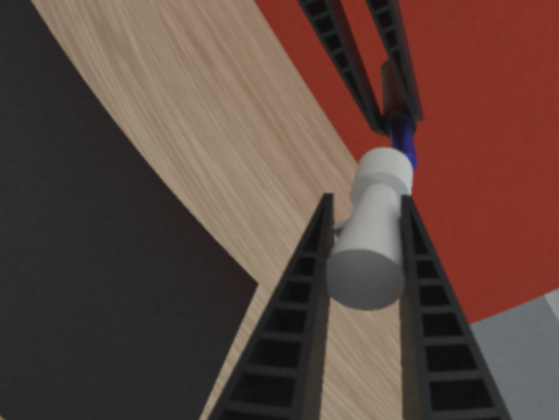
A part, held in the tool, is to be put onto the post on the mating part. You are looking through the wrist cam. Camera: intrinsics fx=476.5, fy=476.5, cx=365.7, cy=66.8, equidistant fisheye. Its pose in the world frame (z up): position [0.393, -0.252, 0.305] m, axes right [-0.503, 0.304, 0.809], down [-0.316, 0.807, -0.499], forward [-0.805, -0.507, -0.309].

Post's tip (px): (405, 165)
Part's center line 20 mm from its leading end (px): (377, 210)
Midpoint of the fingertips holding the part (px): (366, 222)
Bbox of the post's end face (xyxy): [396, 158, 413, 172]
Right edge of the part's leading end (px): (412, 170)
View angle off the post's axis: 29°
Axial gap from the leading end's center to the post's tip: 4.1 mm
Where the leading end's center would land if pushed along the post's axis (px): (384, 164)
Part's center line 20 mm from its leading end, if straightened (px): (386, 211)
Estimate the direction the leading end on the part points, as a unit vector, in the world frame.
[-0.74, -0.67, -0.05]
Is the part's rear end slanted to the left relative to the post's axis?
Yes
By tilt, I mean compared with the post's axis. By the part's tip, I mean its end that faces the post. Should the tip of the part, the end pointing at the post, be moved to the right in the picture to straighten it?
No
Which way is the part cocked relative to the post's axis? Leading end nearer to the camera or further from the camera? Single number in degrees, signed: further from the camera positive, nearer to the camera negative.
1
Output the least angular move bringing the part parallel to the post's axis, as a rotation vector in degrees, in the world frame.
[3, -4, 4]
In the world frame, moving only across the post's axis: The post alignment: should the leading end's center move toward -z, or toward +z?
+z
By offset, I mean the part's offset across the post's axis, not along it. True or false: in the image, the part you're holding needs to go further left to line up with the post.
False
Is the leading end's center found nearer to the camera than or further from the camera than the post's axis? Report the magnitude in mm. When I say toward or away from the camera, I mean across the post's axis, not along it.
Nearer, 0.8 mm
